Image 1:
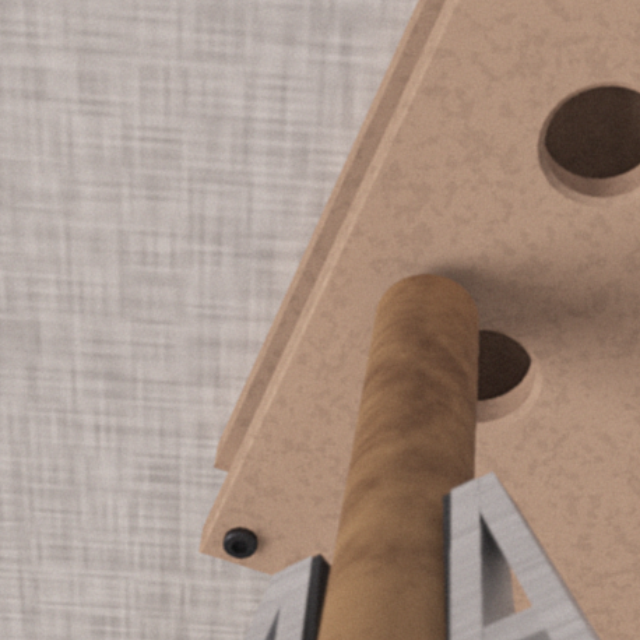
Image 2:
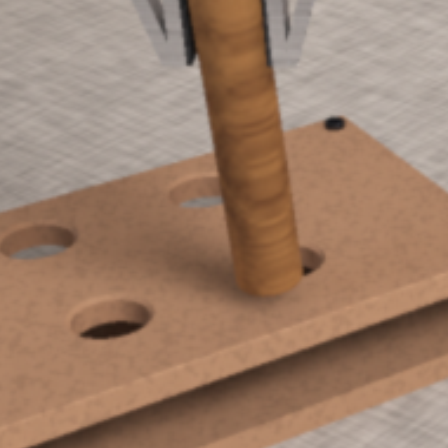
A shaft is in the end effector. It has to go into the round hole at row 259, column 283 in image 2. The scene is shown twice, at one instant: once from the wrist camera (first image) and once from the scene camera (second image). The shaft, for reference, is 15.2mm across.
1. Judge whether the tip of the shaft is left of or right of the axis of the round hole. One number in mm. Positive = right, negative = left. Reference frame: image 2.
-3.6

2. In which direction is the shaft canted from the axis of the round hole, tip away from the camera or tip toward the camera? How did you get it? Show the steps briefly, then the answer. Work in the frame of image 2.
If it were straight, the shaft would be seen about 60° from end-on
It's seen about 52° from end-on
Its rear end leans 60 - 52 = 8° toward the camera, so its tip points away from the camera
Answer: Away

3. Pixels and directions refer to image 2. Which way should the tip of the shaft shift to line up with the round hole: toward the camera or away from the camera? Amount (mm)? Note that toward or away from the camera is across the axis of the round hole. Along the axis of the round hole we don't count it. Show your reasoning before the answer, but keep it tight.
Image 2: tip at (269, 275), round hole at (283, 259)
Image 1: tip at (427, 321), round hole at (478, 380)
Let g be the gap along the axis, d the offset away from image 2's camera, and s the offset to the right in image 2
s ≈ -3.6 mm
In image 2 it looks -3.4 mm out along the axis: 0.87 g + 0.5 d = -3.4
In image 1 it looks -6.9 mm across the axis (right is positive): 0.62 d - 0.79 s = -6.9
Solving: g = 5.1 mm, d = -15.7 mm
Answer: 15.7 mm away

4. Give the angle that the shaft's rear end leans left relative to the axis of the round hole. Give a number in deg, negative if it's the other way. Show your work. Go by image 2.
Tip at (269, 275)
50 mm back along its center line: (241, 94)
If it were straight, that would be at (250, 79)
The difference has a component of 10.9 px left
At about 4.74 px/mm, that's 10.9 / 4.74 = 2.3 mm
Its rear end leans asin(2.3 / 50) = 3° that way, so its tip points right
Answer: 3
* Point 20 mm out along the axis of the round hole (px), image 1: (483, 462)
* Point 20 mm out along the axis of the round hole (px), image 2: (277, 185)
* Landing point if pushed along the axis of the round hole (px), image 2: (271, 294)
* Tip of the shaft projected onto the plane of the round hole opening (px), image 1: (426, 302)

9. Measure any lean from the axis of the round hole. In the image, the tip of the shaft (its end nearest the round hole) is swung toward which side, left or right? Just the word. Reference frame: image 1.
right
